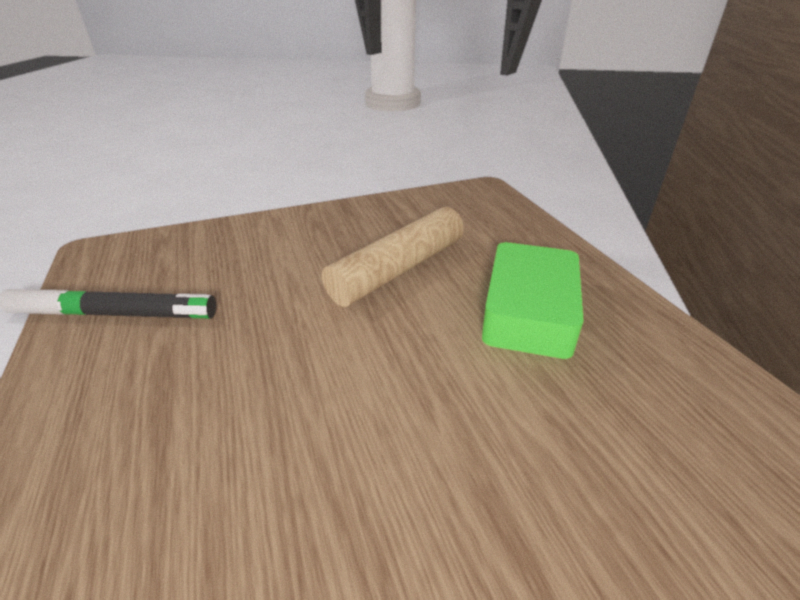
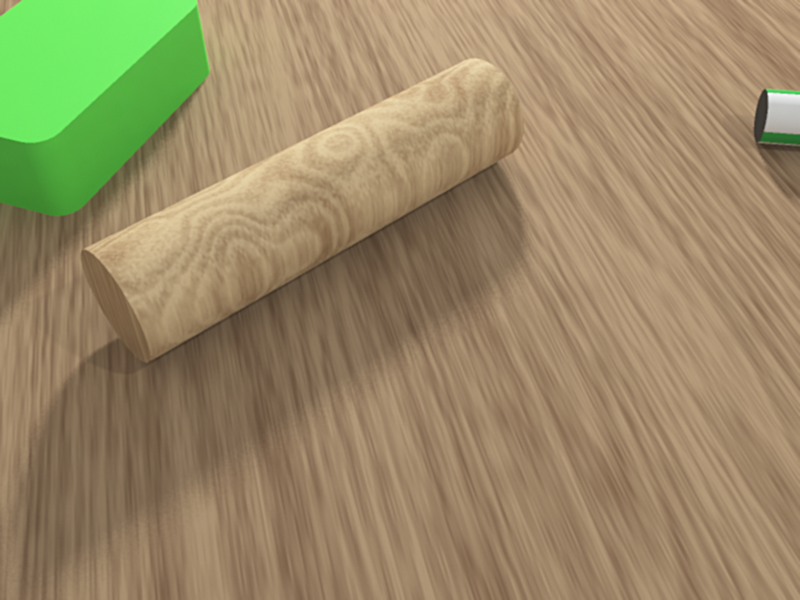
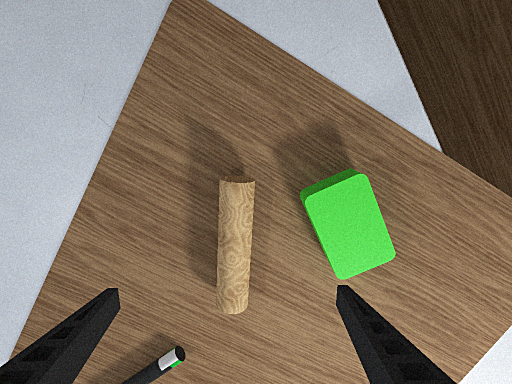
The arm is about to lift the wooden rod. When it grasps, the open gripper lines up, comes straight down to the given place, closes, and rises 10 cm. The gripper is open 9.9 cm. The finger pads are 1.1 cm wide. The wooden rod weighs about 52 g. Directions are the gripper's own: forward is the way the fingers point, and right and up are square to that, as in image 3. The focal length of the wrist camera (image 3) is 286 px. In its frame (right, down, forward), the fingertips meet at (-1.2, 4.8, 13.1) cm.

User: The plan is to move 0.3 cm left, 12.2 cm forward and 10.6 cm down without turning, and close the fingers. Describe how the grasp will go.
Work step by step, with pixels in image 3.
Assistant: Open fingertips: (185, 318) and (288, 317)
Their height above the table: 1.8 cm
Way in: clear.
Between the pads: nothing. They close 0.7 cm to the side of it.
Answer: The fingers miss it, and close on air.

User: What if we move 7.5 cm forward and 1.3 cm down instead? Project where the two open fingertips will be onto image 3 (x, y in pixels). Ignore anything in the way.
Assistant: (167, 250) and (304, 249)

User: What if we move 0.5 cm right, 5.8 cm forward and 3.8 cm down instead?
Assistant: (171, 295) and (316, 293)
